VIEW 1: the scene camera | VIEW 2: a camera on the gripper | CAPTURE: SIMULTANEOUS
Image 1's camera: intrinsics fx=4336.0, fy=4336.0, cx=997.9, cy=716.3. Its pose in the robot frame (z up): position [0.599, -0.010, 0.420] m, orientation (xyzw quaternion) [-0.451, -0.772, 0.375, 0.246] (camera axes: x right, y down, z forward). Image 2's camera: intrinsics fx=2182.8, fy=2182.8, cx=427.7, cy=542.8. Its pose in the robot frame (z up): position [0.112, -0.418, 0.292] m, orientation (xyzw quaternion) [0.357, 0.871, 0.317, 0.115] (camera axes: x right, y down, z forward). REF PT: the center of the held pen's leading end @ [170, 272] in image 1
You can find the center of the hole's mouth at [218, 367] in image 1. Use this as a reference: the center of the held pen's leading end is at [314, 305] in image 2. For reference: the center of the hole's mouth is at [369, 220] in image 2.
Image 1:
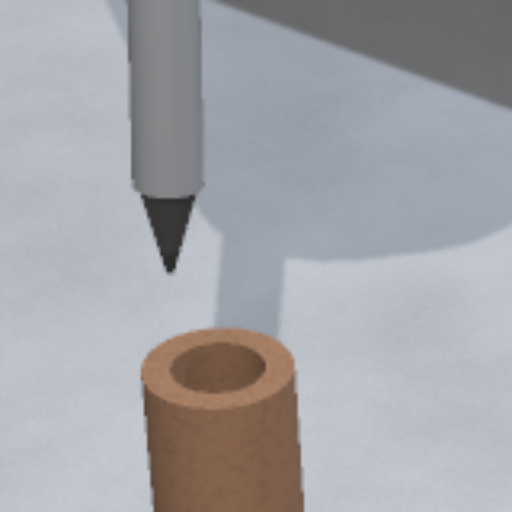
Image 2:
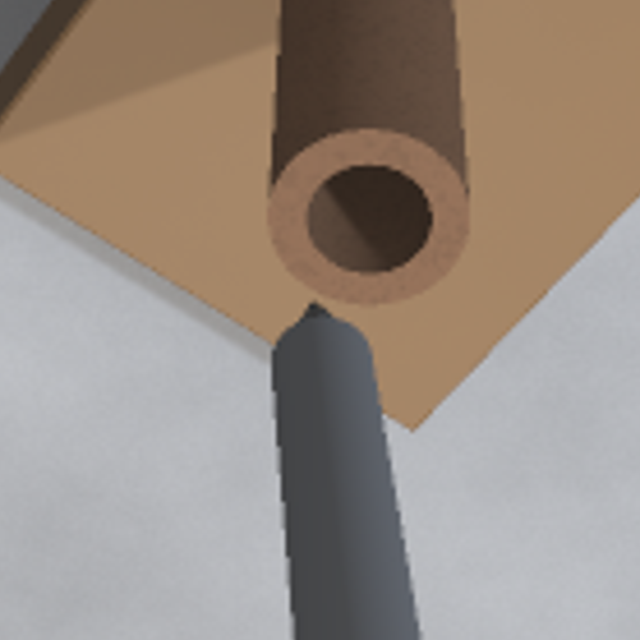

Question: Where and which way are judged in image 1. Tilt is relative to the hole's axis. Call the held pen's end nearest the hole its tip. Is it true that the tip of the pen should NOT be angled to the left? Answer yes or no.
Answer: yes

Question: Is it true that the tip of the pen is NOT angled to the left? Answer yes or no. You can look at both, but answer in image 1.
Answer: no

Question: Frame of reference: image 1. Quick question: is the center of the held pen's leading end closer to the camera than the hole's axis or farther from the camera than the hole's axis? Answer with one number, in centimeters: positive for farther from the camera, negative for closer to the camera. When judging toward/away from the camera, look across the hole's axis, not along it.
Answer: -0.06

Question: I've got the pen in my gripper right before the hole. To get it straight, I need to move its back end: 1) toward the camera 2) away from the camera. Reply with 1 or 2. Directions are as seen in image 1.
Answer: 1

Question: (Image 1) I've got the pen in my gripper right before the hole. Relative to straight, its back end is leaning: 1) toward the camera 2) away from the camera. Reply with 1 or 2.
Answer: 2
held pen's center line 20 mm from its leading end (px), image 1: [166, 133]
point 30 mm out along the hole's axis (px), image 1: [203, 178]
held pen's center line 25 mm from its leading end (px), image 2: [329, 425]
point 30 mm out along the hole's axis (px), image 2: [370, 387]
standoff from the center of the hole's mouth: 1.61 cm
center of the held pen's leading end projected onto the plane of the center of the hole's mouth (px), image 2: [316, 220]
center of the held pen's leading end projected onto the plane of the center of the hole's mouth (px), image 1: [178, 372]
